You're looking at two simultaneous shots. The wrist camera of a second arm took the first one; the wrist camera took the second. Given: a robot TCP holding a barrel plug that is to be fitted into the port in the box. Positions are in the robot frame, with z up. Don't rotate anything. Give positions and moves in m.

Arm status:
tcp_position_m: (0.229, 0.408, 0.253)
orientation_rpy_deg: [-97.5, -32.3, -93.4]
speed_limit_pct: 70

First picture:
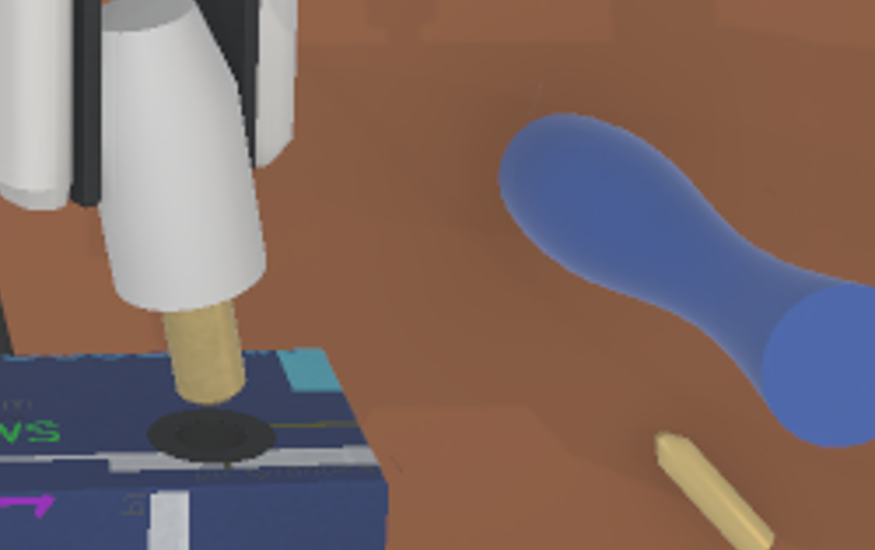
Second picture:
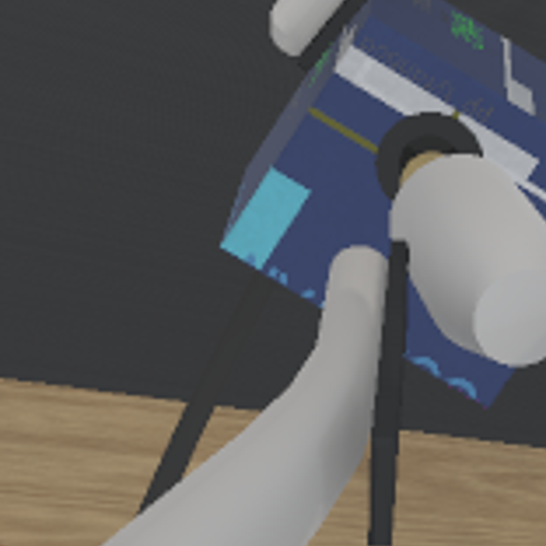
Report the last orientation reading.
[-97.5, -32.3, -93.4]
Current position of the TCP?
(0.229, 0.408, 0.253)
